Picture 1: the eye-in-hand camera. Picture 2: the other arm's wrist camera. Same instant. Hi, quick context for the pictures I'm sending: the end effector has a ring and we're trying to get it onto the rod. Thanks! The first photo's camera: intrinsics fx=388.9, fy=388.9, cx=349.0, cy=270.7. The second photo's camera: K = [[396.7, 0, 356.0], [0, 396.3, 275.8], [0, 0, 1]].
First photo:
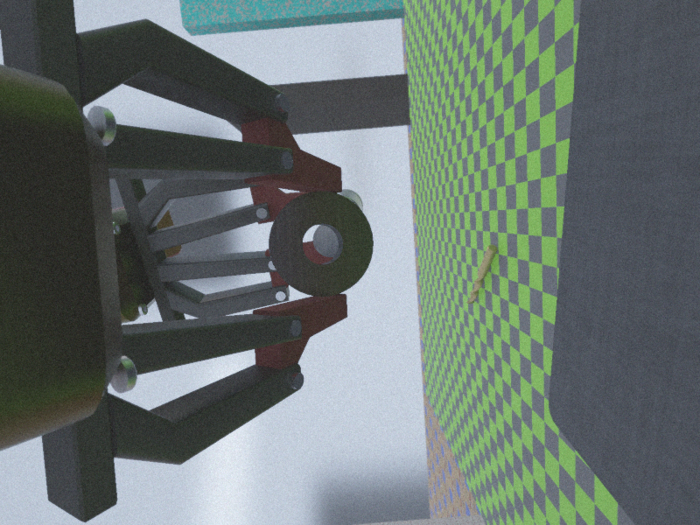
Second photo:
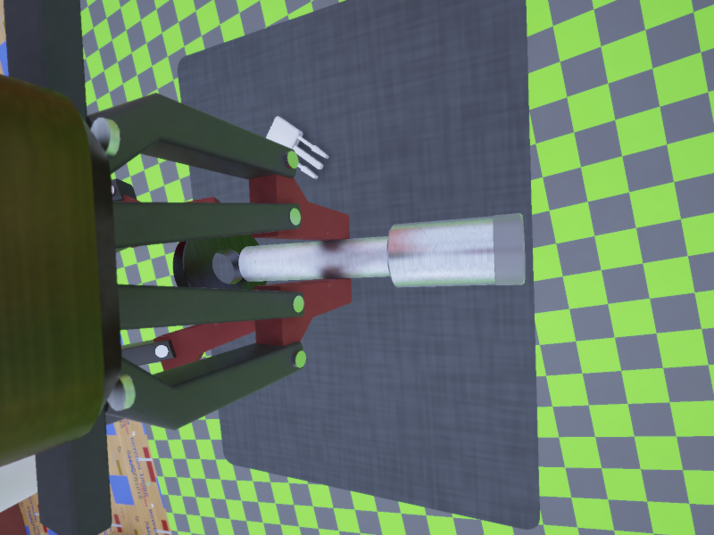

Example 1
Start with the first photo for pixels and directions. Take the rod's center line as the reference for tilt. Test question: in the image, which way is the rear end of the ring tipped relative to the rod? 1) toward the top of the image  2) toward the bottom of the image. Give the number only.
1

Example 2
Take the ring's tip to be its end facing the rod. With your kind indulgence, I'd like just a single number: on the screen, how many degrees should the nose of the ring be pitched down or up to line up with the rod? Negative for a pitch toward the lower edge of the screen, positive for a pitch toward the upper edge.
+13°

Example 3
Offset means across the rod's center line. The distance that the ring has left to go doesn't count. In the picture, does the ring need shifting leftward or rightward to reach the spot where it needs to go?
It needs shifting rightward.

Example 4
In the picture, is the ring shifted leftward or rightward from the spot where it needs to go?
It's shifted leftward.

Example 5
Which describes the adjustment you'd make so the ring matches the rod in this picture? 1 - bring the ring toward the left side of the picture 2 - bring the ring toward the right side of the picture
2

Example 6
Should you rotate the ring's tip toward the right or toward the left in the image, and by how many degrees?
Toward the right, 16°

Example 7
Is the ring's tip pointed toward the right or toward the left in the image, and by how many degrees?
Toward the left, 16°
